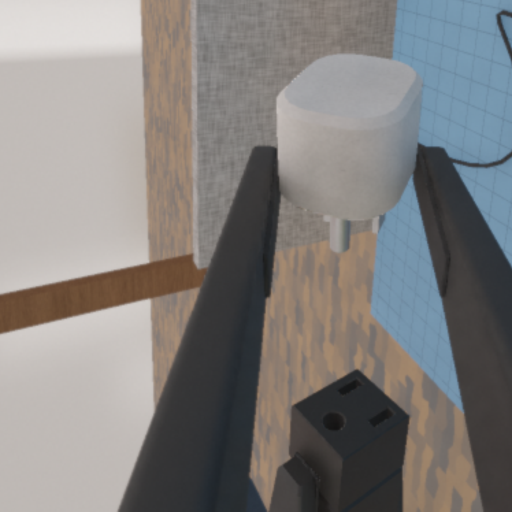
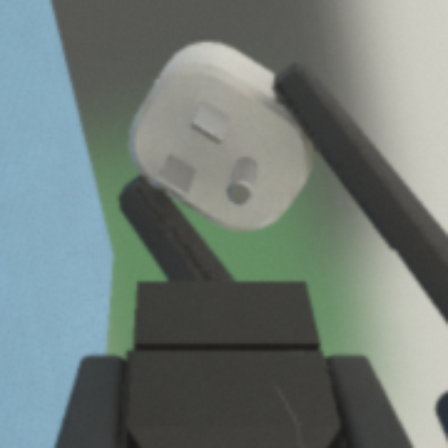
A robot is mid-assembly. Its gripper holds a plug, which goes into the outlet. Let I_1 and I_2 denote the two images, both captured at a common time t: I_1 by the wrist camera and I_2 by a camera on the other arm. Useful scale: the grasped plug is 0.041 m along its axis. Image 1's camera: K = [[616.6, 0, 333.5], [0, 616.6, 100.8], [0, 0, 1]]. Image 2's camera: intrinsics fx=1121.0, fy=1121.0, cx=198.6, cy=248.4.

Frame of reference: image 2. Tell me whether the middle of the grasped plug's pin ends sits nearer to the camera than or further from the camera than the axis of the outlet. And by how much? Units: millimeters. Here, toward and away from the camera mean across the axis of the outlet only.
nearer, 6.3 mm
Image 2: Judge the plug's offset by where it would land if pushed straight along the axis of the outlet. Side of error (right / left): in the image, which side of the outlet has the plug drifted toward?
Right
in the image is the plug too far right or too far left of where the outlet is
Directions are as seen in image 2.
too far right
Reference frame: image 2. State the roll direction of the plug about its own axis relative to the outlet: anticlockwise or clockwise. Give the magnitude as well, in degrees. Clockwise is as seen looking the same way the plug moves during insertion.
anticlockwise, 30.4 degrees
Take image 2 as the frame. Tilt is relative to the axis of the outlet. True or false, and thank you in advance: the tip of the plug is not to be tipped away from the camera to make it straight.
False
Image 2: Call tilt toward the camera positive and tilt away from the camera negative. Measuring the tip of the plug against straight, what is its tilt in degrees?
+4.6°
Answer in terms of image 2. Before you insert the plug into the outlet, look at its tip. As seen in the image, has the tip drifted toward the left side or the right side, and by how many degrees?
The left side, 6.6 degrees
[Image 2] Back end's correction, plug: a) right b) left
b
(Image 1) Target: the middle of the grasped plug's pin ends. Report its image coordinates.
(347, 233)
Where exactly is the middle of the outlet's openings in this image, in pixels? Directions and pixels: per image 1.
(350, 409)
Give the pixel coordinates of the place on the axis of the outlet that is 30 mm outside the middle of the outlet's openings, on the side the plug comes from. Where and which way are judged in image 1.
(359, 315)
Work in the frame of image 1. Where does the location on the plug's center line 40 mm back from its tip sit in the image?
(352, 85)
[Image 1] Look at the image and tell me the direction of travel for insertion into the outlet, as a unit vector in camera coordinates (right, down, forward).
[-0.07, 0.94, 0.32]
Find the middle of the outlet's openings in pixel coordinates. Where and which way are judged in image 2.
(220, 346)
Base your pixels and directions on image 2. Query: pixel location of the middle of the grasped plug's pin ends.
(212, 176)
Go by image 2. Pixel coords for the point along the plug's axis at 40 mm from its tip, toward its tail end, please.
(229, 121)
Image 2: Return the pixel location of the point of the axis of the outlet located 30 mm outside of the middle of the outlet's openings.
(213, 256)
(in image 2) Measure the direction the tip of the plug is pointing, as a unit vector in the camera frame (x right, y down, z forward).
[-0.10, 0.36, -0.93]
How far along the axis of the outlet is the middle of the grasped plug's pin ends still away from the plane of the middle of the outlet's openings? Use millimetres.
50.3 mm
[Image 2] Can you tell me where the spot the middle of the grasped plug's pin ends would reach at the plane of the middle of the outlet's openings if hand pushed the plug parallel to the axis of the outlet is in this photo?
(223, 306)
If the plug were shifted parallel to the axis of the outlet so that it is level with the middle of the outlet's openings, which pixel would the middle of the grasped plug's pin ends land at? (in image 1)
(334, 395)
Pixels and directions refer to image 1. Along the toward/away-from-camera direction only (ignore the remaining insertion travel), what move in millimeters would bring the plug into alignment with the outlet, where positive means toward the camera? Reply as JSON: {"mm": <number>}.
{"mm": 4.4}
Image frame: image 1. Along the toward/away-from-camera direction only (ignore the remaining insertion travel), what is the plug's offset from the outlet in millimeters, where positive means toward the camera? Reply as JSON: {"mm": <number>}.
{"mm": -4.4}
